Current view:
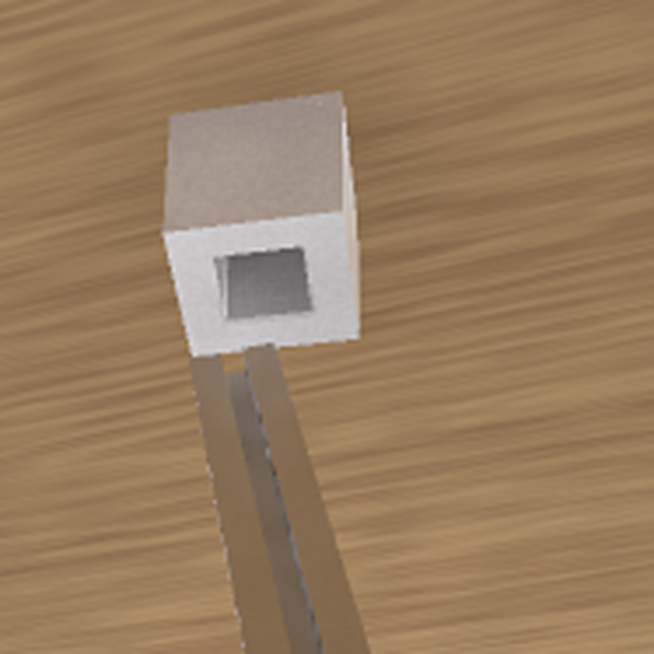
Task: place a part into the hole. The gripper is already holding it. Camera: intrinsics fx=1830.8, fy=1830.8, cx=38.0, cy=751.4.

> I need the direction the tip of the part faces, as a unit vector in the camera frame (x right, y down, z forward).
[0.00, -0.54, 0.84]
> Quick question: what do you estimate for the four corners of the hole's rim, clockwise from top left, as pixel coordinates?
[212, 260], [302, 249], [312, 313], [226, 323]
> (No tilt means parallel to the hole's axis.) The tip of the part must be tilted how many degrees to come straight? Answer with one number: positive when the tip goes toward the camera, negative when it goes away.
+27°
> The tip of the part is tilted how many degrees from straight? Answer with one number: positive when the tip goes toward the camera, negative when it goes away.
-27°
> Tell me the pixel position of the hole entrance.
[263, 287]
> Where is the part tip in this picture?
[237, 390]
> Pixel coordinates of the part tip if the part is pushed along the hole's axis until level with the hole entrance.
[243, 199]
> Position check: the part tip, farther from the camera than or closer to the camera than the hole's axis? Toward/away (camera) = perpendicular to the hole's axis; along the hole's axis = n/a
closer
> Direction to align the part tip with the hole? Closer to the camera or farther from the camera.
farther
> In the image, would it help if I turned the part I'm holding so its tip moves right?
Yes
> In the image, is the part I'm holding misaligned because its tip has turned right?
No
